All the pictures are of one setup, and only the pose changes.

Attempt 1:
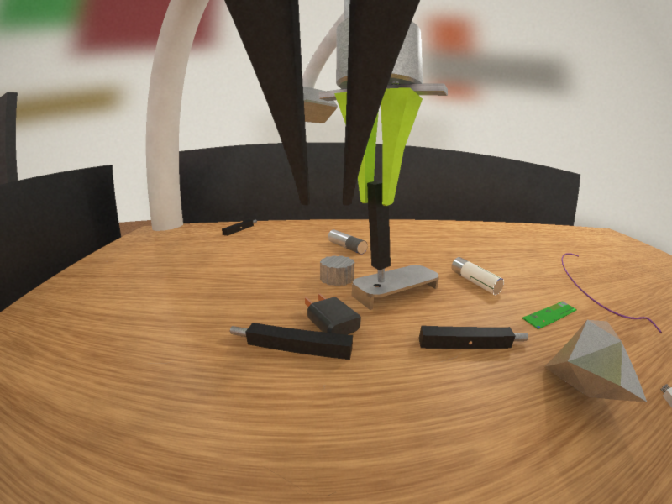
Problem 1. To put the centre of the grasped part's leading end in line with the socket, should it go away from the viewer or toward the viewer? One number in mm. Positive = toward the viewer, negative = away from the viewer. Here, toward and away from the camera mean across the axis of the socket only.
3.3

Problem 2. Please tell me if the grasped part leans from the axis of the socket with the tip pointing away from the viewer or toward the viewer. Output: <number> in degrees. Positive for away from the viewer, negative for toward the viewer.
6

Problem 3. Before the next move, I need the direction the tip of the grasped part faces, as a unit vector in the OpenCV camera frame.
[0.11, 0.91, 0.40]

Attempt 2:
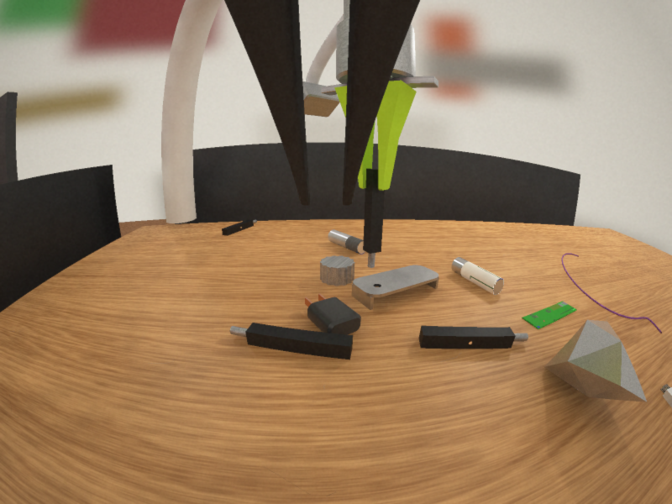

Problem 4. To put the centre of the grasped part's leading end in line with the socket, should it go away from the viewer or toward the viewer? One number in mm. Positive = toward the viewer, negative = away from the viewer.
13.8

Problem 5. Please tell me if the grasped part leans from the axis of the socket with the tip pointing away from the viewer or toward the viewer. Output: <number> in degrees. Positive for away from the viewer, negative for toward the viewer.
0

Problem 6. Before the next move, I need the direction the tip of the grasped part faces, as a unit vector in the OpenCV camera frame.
[-0.01, 0.94, 0.33]

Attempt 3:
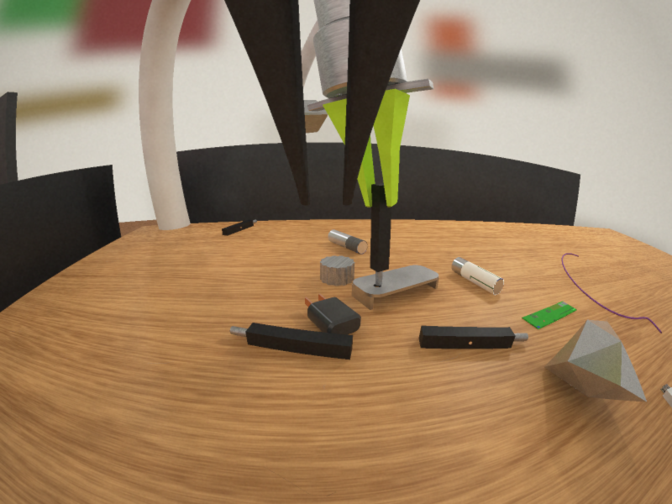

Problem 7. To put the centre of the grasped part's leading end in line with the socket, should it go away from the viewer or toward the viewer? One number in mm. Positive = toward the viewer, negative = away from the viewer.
2.4

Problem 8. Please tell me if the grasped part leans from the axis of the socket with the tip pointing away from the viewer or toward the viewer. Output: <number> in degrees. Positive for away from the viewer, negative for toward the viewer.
1

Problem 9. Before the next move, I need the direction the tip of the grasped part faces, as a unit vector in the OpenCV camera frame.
[0.02, 0.94, 0.34]
